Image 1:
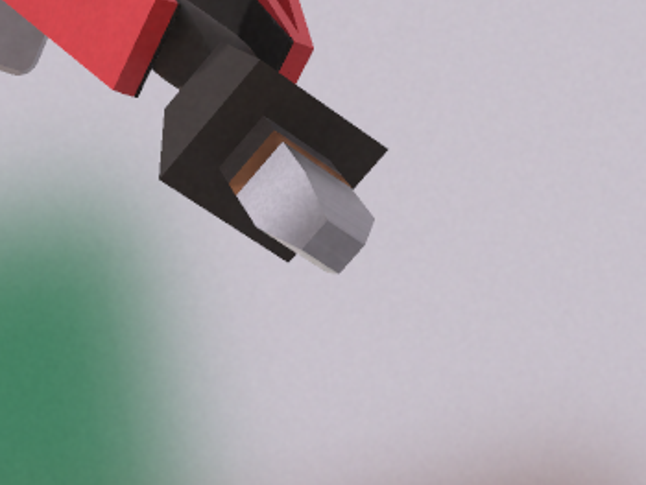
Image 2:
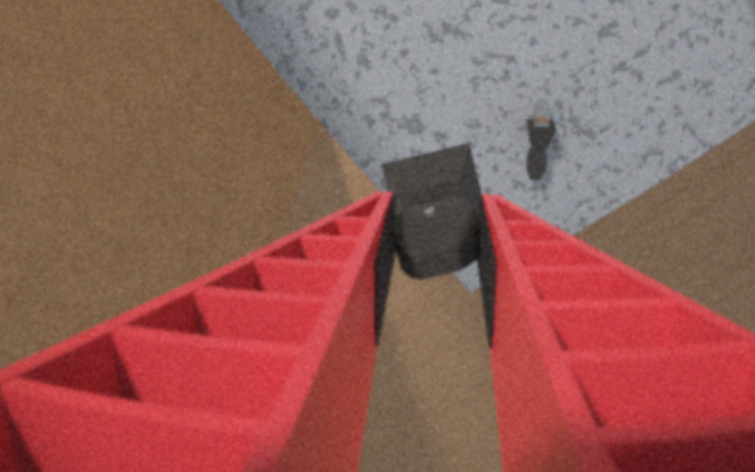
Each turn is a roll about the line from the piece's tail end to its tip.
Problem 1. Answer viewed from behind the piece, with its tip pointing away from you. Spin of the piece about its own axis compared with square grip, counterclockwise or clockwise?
Counterclockwise

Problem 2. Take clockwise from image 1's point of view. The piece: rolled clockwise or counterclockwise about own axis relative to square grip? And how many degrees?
15° clockwise

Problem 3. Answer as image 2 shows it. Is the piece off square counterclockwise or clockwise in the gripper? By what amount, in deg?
15° counterclockwise

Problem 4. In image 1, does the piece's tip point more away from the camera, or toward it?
Toward

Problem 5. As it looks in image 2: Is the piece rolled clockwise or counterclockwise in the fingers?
Counterclockwise
